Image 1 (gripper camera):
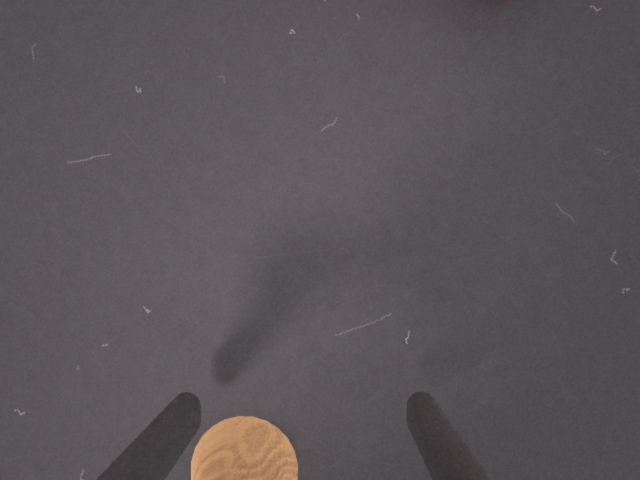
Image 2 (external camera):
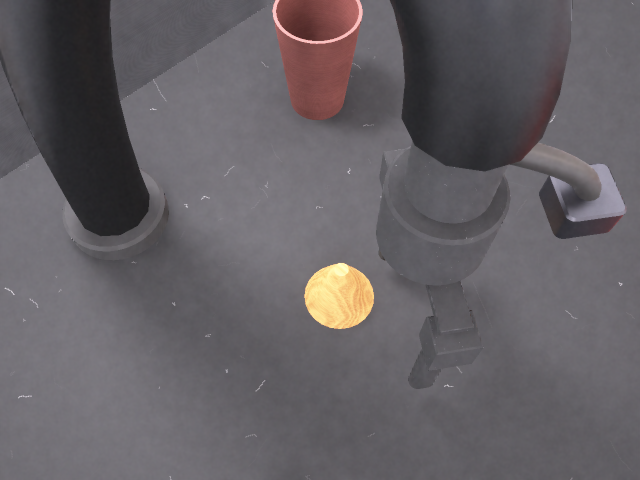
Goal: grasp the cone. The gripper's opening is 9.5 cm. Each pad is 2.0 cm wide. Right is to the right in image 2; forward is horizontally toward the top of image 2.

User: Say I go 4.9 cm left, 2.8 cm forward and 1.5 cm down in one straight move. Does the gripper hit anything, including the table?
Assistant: No
